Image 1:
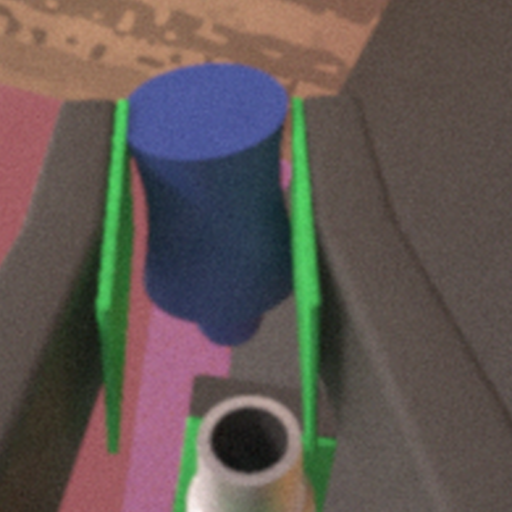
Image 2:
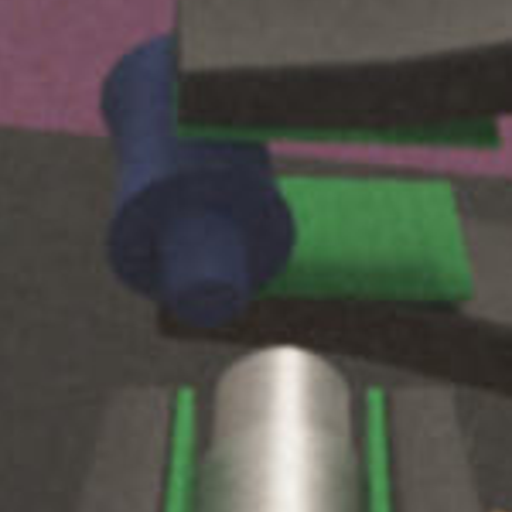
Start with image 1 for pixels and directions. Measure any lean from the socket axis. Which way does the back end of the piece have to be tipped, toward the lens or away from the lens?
Toward the lens

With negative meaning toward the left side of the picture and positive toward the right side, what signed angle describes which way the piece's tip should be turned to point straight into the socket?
-4°

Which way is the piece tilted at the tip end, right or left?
Right

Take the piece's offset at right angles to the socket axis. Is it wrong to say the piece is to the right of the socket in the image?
Yes

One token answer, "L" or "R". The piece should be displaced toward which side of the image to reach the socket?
R

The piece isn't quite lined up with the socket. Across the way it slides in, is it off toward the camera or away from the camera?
away

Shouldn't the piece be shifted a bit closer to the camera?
Yes
